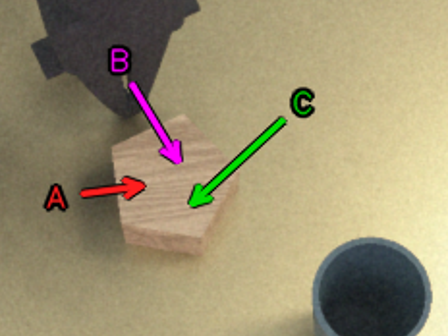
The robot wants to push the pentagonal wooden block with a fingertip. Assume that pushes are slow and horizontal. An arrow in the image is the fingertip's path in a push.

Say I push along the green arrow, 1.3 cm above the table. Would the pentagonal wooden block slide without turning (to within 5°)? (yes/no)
no
